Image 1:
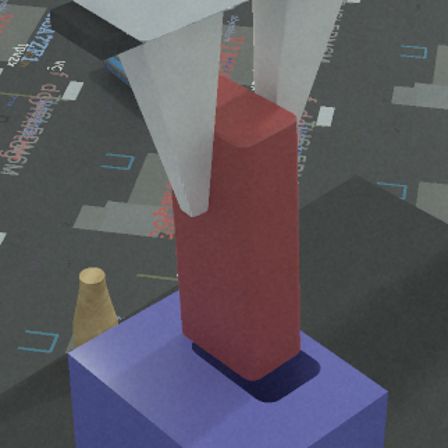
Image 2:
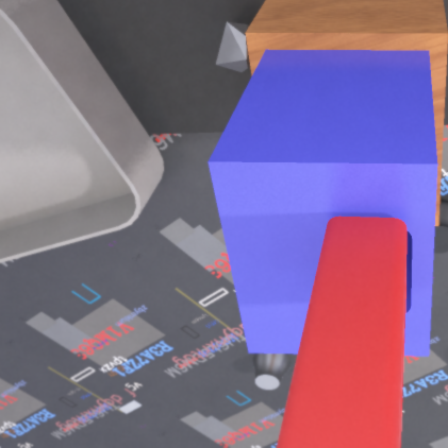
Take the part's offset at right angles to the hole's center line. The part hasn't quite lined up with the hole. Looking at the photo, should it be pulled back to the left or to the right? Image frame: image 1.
It should be pulled back to the right.
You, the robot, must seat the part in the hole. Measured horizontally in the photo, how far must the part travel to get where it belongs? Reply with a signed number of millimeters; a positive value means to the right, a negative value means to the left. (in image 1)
+4.6 mm
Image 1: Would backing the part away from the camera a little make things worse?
Yes
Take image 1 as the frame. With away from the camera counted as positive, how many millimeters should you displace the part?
-4.8 mm
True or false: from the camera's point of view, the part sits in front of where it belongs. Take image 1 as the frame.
False
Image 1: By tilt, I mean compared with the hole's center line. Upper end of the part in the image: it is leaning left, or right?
left
